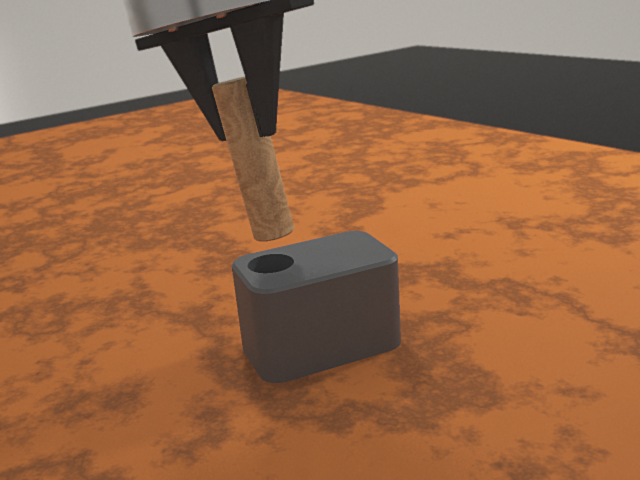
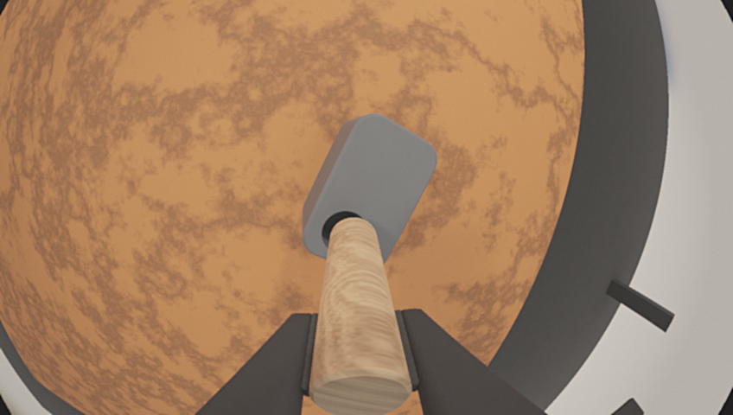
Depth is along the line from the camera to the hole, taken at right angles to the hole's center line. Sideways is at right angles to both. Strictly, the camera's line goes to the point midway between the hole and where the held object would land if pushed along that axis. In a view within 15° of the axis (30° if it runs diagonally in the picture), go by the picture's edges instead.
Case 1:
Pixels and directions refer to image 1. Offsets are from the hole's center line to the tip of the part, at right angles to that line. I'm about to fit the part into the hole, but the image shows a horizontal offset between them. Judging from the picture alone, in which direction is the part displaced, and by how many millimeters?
Right, 3.5 mm.
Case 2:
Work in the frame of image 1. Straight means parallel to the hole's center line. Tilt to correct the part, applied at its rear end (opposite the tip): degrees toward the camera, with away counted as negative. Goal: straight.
5.7°
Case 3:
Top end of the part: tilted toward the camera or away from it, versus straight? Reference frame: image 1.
Away
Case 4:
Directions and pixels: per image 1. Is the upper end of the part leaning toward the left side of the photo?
Yes
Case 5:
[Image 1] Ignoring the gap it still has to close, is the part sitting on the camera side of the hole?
No
